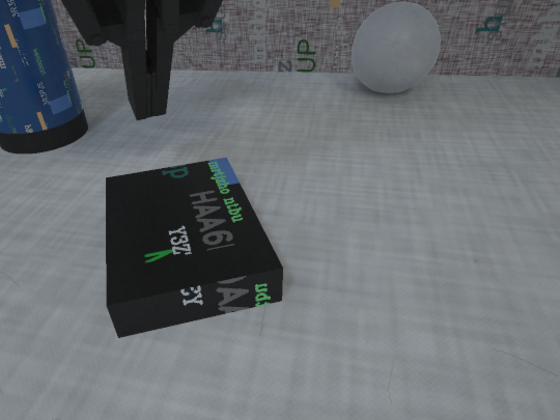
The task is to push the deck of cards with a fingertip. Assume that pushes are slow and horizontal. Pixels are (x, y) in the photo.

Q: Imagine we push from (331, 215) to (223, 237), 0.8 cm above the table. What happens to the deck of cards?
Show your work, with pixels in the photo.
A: In the photo, it goes mostly left.
The center of mass is at (182, 231).
The push's line passes below the center of mass.
Pushing left, below the center of mass, turns it clockwise.
Answer: It slides, and turns clockwise by about 5° (seen from above).
